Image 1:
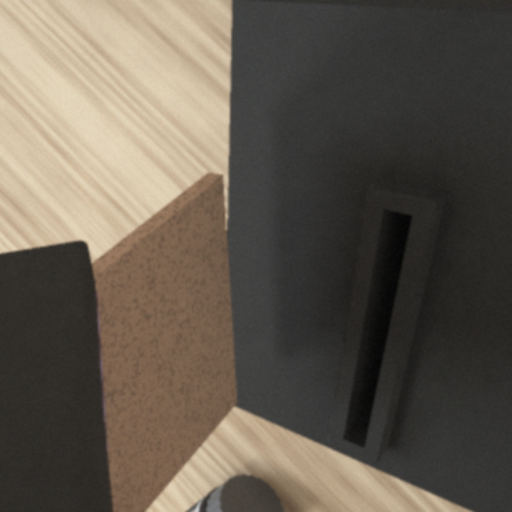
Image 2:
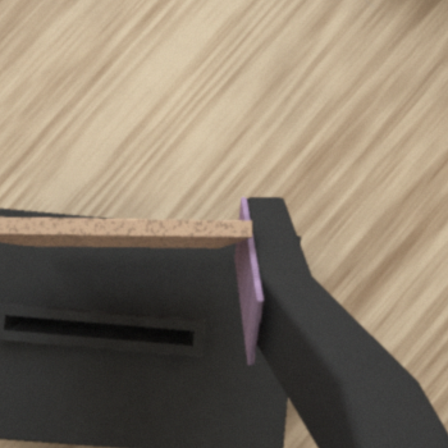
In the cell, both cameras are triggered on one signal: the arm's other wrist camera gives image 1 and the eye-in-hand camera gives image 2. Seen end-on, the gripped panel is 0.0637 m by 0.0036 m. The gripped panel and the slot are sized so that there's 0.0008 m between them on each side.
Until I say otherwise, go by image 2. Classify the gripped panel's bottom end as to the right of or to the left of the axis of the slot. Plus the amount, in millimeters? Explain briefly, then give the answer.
Leading end at [123, 241], slot at [99, 330]
Gap along the axis ≈ 9.3 mm
Pushed straight in, it lands at [125, 242]
Its miss has a component of 25.4 px right
Scale that way ≈ 2.9 px/mm
Offset = 25.4 / 2.9 = 8.8 mm
Answer: Right, 8.8 mm
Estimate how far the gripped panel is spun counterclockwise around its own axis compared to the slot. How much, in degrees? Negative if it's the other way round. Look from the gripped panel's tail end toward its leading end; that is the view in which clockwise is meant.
5
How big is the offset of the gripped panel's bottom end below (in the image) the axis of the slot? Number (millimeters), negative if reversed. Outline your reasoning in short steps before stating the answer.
Leading end at [123, 241], slot at [99, 330]
Gap along the axis ≈ 9.3 mm
Pushed straight in, it lands at [125, 242]
Its miss has a component of 87.8 px toward the top of the picture
Scale that way ≈ 2.88 px/mm
Offset = 87.8 / 2.88 = 30.5 mm
Answer: -30.5
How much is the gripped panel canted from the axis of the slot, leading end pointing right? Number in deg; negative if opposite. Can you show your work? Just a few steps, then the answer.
Leading end at [123, 241]
50 mm back along its center line: [111, 234]
If it were straight, that would be at [111, 234]
The difference has a component of 0.0 px left
At about 3.96 px/mm, that's 0.0 / 3.96 = 0.0 mm
Its tail end leans asin(0.0 / 50) = 0° that way
Answer: 0
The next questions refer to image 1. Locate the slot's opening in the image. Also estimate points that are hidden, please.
[373, 343]
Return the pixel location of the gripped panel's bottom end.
[224, 299]
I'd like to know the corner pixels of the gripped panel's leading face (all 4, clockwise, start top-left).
[208, 172], [223, 174], [237, 402], [225, 398]
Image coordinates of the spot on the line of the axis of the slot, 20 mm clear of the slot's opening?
[334, 397]
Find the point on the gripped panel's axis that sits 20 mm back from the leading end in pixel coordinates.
[177, 346]
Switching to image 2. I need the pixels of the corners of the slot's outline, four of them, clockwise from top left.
[5, 314], [194, 330], [193, 346], [3, 330]
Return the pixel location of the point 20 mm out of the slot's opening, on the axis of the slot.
[93, 337]
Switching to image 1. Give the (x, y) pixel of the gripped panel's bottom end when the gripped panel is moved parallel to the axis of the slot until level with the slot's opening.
[244, 279]
